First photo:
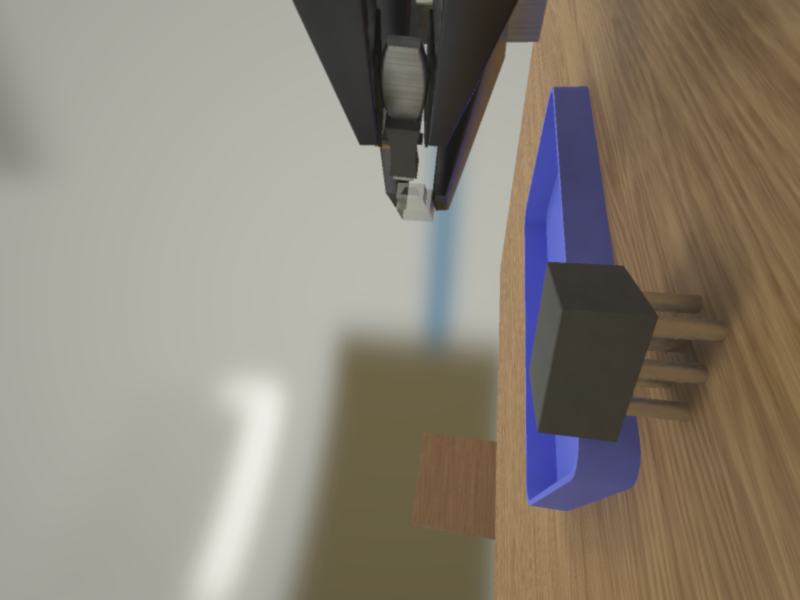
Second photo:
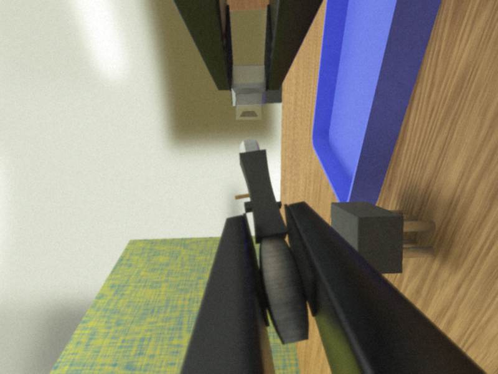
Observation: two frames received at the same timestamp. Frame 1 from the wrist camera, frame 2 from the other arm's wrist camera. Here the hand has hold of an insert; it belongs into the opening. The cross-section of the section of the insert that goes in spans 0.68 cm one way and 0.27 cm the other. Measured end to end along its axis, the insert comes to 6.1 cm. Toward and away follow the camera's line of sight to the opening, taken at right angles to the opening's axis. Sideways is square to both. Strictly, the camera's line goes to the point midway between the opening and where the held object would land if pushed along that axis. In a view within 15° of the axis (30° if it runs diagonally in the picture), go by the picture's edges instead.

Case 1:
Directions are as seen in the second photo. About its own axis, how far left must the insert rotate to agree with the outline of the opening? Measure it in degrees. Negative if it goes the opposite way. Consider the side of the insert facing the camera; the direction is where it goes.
0

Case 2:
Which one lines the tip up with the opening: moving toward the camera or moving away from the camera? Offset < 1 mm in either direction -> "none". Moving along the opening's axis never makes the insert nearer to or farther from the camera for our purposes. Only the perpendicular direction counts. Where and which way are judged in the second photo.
none

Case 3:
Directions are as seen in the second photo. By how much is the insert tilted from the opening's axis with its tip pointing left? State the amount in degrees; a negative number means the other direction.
10

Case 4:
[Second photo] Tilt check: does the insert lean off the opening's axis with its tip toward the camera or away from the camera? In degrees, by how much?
1° away
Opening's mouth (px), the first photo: [410, 190]
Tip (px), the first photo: [404, 176]
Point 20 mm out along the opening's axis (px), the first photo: [400, 167]
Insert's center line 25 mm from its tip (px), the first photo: [403, 138]
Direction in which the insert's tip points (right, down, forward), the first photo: [0.01, 0.11, 0.99]
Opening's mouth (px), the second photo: [248, 114]
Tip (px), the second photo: [249, 141]
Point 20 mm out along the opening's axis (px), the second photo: [249, 157]
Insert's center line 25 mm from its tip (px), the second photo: [263, 204]
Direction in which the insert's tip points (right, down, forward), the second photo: [-0.18, -0.85, 0.50]
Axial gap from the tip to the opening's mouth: 13.3 mm
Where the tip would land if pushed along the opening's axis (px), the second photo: [248, 114]
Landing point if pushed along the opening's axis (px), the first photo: [410, 190]

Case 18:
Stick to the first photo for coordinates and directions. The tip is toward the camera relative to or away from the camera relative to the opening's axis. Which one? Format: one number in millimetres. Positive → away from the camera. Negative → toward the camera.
0.0
